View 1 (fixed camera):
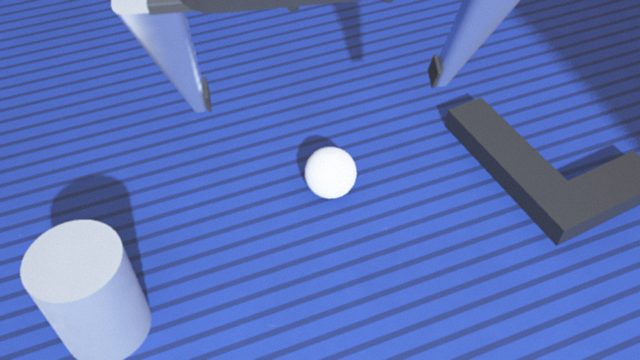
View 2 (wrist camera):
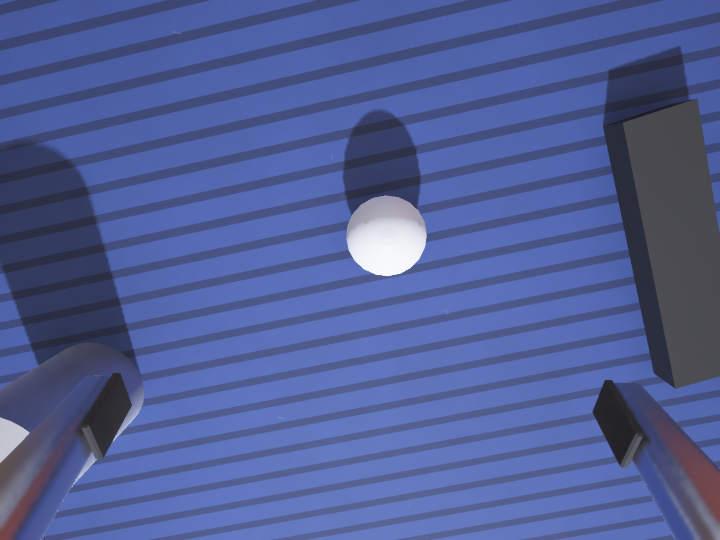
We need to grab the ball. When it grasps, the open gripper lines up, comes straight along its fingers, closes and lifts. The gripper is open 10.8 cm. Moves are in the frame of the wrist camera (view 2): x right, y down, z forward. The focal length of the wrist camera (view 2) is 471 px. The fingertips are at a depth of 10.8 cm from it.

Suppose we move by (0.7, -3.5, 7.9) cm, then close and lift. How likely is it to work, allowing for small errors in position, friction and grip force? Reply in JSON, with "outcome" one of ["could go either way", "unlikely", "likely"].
{"outcome": "could go either way"}

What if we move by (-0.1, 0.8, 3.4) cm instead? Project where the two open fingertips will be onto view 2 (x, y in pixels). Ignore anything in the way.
(180, 385) and (539, 390)
